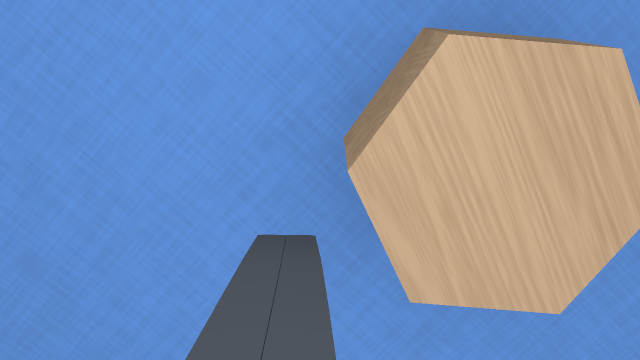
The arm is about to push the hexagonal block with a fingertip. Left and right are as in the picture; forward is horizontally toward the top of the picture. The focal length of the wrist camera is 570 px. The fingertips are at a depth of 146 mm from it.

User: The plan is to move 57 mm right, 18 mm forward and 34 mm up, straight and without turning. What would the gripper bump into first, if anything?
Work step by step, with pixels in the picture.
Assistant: Path of the gripper's tip: [287, 242] to [577, 231]
Height above the table: 19 mm to 54 mm
After 18 mm, a finger hits the hexagonal block at [379, 238].
Answer: The hexagonal block

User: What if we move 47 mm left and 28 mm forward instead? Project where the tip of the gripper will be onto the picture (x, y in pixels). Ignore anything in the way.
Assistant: [91, 135]
